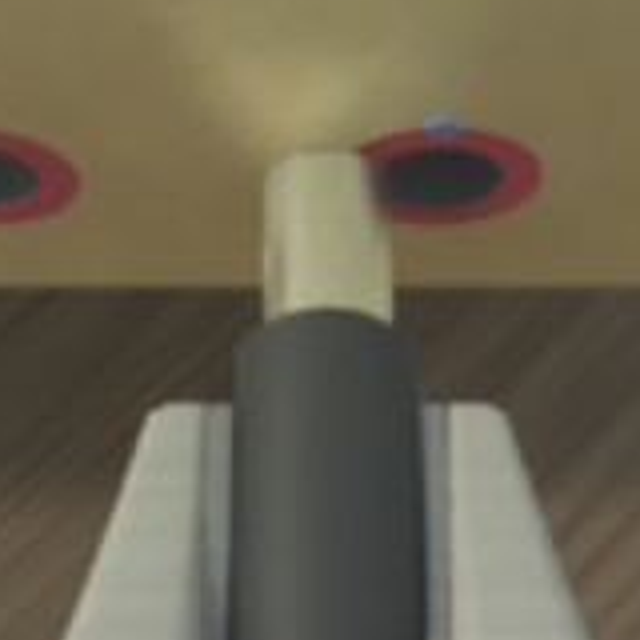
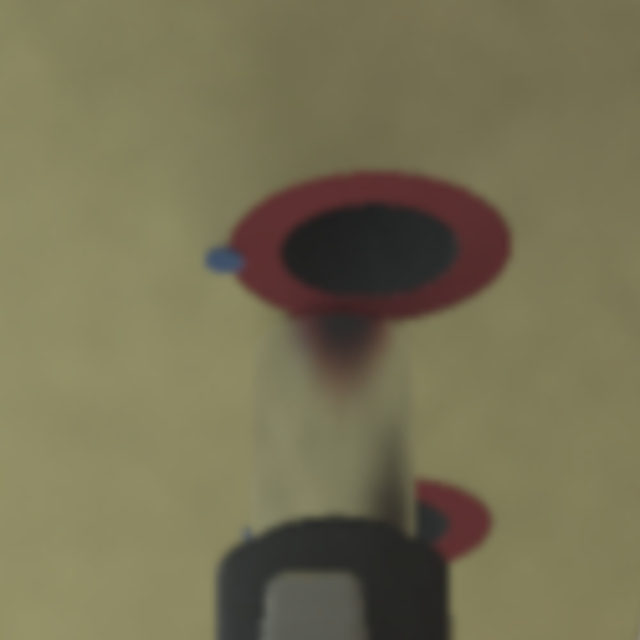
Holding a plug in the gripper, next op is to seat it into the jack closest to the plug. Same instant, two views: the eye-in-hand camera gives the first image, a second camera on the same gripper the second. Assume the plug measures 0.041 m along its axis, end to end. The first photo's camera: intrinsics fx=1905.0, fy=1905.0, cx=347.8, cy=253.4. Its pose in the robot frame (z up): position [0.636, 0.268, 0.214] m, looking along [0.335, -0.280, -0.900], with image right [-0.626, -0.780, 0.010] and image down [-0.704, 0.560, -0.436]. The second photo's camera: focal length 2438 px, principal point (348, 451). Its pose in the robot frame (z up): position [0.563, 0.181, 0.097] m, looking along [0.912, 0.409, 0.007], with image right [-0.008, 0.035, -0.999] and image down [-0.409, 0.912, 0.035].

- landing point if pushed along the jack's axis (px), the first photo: (327, 163)
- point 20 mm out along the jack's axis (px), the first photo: (445, 448)
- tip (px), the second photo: (333, 333)
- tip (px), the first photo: (327, 166)
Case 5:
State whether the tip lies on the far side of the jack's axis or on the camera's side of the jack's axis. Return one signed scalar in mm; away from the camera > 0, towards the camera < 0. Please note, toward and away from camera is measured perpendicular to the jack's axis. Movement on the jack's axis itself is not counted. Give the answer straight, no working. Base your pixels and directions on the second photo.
8
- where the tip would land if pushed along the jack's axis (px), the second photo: (332, 329)
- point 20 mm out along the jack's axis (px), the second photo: (383, 615)
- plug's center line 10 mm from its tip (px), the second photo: (333, 502)
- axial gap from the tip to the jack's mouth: 0 mm
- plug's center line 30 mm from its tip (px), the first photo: (327, 588)
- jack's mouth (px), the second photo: (369, 251)
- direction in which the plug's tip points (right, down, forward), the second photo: [0.00, -0.89, 0.46]
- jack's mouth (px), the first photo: (438, 178)
